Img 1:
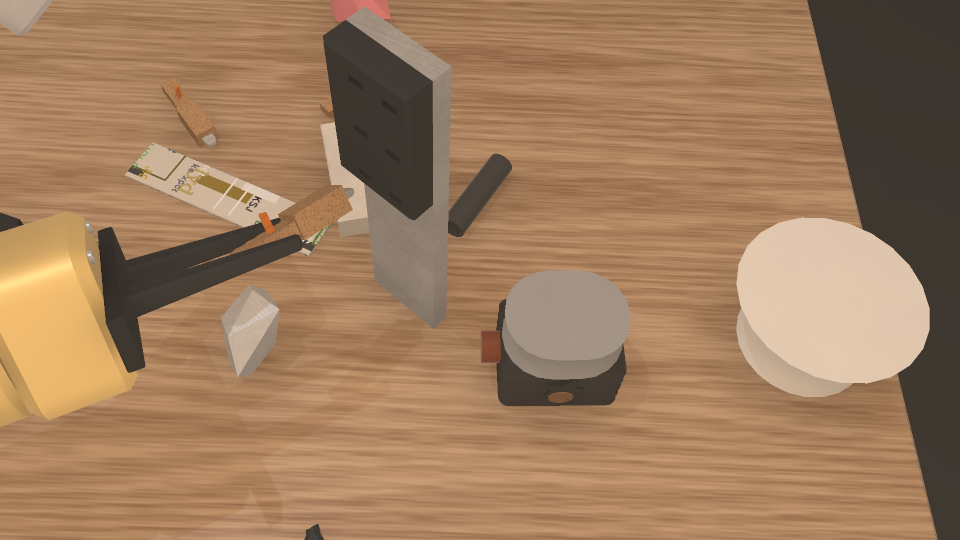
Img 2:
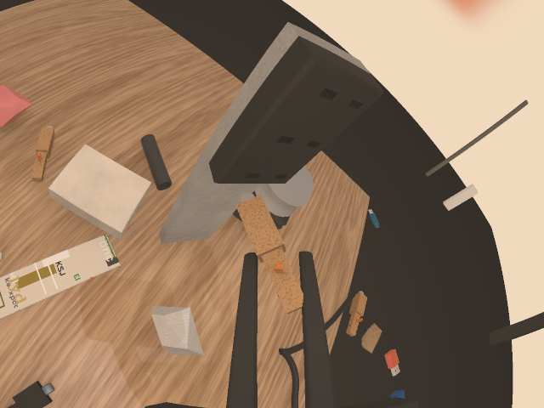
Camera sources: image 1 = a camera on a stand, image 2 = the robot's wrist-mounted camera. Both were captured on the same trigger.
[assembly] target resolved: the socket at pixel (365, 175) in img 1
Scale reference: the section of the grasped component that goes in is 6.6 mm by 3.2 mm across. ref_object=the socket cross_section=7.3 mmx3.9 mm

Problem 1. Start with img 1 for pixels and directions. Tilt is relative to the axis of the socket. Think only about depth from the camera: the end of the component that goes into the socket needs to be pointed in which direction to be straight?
Toward the camera
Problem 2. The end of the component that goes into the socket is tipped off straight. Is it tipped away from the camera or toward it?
away
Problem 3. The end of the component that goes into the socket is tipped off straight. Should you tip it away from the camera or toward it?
toward
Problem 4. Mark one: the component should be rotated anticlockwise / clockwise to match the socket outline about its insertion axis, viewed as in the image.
clockwise
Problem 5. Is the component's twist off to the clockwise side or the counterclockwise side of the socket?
counterclockwise
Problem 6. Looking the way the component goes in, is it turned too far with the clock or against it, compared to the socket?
Against it
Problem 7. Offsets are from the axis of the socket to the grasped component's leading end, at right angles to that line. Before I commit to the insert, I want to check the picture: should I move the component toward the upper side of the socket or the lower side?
Move it toward the upper side in the picture.
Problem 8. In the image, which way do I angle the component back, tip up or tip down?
Tip up
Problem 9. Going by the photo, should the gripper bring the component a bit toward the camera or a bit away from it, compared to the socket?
A bit toward the camera, 6.8 mm.
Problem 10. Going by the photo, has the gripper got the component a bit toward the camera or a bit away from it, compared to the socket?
A bit away from the camera, 6.8 mm.
